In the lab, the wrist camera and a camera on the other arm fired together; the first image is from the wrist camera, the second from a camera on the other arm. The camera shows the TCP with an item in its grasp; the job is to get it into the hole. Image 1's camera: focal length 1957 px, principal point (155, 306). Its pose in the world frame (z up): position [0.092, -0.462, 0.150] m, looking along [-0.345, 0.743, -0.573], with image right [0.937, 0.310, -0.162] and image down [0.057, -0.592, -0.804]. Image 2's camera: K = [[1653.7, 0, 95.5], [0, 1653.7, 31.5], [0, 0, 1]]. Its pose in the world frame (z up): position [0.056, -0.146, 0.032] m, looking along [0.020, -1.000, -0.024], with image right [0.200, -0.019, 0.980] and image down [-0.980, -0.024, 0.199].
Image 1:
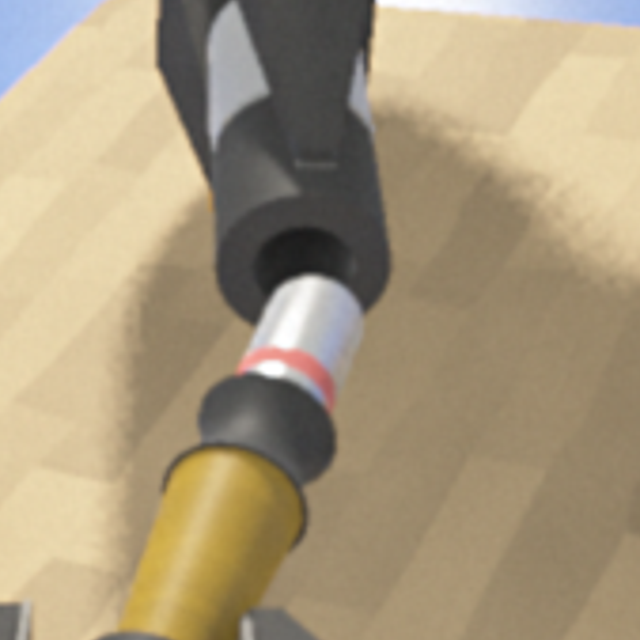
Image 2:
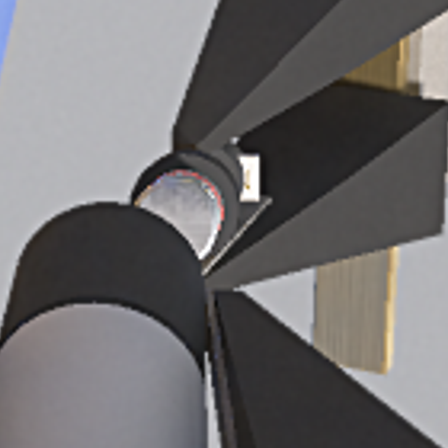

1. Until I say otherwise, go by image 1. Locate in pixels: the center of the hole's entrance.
(303, 267)

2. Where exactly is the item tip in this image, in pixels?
(318, 314)

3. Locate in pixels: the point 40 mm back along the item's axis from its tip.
(201, 579)

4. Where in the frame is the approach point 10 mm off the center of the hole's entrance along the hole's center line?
(308, 326)

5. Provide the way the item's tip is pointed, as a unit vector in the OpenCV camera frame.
[0.30, -0.52, 0.80]

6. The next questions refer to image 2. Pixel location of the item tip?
(172, 225)

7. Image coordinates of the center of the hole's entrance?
(109, 291)

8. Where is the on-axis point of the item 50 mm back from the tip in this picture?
(196, 188)

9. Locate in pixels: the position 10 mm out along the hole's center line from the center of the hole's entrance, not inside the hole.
(114, 249)

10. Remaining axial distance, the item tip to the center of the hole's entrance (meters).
0.016 m

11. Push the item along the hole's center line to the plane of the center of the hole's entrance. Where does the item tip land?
(169, 290)

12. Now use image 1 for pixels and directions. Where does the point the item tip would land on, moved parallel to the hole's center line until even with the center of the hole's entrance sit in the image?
(309, 222)

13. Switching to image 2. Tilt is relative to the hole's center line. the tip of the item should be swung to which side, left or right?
right

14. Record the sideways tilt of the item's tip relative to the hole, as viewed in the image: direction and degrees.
Left, 4°

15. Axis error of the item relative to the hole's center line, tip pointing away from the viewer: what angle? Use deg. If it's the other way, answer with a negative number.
-17

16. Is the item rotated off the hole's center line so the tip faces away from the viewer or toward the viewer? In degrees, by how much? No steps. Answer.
Toward, 17 degrees

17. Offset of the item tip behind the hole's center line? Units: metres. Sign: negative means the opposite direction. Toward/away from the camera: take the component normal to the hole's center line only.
-0.001
